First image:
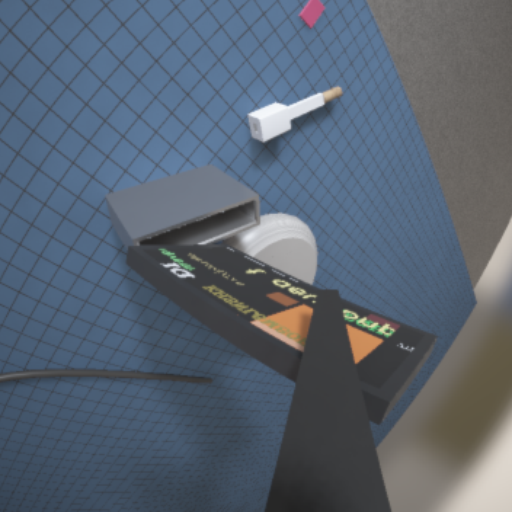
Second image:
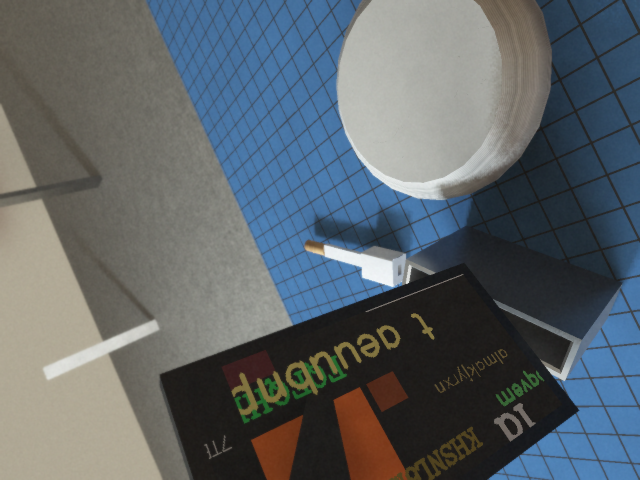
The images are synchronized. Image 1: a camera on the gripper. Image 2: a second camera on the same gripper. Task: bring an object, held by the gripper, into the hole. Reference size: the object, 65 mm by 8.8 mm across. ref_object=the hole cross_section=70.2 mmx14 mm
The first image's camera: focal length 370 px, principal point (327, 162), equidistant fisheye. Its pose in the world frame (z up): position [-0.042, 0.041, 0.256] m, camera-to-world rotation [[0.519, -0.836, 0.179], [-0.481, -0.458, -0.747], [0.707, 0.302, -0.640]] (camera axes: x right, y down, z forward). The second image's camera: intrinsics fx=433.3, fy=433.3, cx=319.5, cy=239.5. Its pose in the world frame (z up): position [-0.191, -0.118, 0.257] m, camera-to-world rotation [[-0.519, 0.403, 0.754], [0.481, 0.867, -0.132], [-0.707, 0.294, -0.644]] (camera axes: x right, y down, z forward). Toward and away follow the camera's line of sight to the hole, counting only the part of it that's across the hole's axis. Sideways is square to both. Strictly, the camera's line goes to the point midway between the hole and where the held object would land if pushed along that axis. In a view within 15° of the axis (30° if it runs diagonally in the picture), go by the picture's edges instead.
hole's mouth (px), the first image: (202, 232)
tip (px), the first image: (180, 252)
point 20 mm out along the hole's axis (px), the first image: (221, 249)
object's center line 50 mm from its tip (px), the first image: (253, 296)
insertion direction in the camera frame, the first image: [-0.71, -0.30, 0.64]
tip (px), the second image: (510, 334)
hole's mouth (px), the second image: (477, 313)
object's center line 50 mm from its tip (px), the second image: (414, 384)
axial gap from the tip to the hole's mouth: 6.7 mm
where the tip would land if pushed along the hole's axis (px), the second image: (517, 327)
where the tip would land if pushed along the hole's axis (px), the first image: (175, 246)
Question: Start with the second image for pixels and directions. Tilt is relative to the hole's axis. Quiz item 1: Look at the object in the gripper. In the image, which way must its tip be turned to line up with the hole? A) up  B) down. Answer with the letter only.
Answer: A
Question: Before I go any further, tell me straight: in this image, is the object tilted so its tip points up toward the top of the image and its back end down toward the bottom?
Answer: No
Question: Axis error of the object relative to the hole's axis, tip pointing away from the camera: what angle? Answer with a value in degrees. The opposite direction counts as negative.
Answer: -6
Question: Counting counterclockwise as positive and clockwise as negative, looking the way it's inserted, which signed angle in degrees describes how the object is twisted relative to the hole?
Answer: -27°
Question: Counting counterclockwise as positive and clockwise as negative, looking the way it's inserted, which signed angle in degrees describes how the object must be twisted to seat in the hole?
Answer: 27°
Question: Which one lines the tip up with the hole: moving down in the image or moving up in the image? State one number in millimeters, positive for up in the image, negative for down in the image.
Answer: 14.2
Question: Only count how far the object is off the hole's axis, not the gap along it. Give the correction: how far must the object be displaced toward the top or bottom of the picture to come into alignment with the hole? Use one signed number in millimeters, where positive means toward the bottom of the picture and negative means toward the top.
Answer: -14.2 mm
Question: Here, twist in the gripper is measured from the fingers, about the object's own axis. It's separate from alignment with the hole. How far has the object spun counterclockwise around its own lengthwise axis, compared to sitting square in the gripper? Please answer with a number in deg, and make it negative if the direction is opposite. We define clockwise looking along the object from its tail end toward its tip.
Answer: -30
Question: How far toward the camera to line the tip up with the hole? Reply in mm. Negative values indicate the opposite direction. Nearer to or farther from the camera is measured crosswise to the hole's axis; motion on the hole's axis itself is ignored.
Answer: -9.0
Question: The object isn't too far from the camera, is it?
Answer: No, it isn't.
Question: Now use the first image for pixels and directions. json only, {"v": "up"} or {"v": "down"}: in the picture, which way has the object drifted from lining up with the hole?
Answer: {"v": "down"}
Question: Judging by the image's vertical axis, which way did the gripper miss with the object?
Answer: Down
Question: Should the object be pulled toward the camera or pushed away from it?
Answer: pushed
